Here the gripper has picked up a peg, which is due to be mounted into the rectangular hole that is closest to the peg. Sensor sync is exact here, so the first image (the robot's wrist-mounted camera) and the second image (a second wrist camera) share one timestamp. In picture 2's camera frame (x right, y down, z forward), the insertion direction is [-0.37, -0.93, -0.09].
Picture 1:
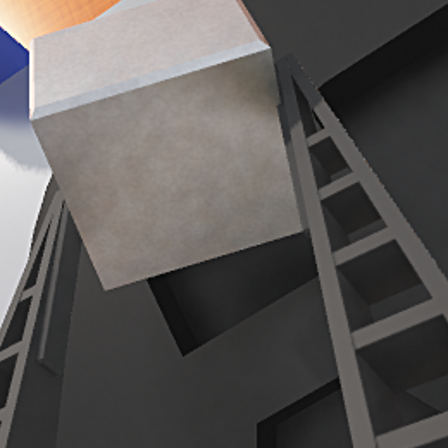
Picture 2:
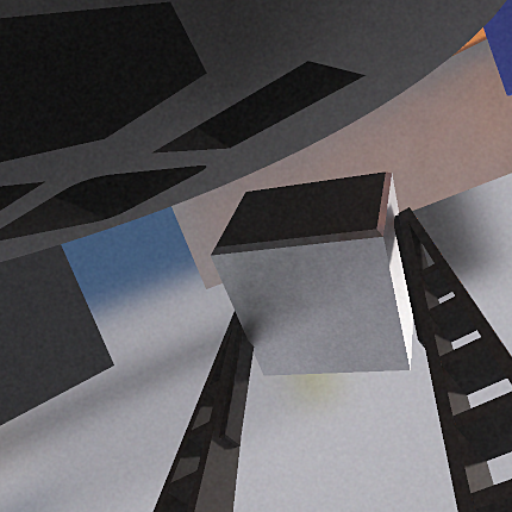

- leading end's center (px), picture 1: (192,218)
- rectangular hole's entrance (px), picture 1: (230,252)
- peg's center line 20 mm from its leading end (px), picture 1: (167,140)
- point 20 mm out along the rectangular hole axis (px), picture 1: (200,229)
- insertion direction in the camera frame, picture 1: [0.37, 0.34, 0.87]
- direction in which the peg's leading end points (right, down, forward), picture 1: [0.24, 0.77, 0.59]
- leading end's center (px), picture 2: (303,208)
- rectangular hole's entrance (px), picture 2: (261,113)
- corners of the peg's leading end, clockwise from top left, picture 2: (245,191), (385,171), (376,229), (215,247)
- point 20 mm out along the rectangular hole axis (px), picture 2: (295,198)
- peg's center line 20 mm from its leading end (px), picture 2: (324,277)
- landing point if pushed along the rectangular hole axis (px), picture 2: (266,113)
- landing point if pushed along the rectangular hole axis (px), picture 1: (226,245)
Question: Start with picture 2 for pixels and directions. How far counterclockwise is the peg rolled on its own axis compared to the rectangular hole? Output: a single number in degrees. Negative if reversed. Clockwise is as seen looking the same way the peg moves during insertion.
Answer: -7
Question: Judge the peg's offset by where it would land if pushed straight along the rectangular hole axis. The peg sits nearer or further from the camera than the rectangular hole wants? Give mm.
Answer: Further, 1.7 mm.
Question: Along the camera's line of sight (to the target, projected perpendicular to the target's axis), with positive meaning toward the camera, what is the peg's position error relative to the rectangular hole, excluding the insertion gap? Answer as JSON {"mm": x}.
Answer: {"mm": -1.7}
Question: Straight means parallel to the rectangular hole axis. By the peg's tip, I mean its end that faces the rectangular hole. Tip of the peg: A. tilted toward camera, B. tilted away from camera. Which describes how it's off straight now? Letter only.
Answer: A
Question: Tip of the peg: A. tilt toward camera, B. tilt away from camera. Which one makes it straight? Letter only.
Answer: B
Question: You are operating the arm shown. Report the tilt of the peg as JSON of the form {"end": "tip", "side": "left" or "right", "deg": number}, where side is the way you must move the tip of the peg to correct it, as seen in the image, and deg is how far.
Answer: {"end": "tip", "side": "left", "deg": 4}
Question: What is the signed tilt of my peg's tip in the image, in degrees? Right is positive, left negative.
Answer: 4°
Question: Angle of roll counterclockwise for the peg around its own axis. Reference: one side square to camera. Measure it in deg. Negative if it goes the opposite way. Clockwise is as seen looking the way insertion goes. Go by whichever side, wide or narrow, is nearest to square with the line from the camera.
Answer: 19
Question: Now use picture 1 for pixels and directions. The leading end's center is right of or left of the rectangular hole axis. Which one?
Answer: left
